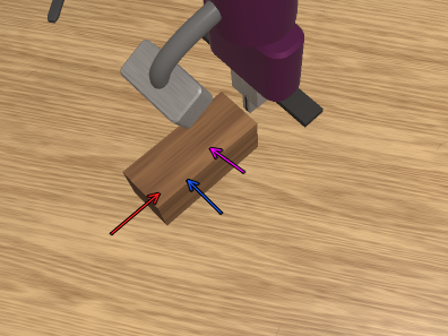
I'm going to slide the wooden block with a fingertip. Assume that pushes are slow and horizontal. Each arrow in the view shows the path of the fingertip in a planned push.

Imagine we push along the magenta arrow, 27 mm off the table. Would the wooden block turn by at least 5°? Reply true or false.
true

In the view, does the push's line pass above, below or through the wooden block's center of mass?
Above it

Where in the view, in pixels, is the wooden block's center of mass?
(194, 158)

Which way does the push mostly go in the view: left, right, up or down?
left
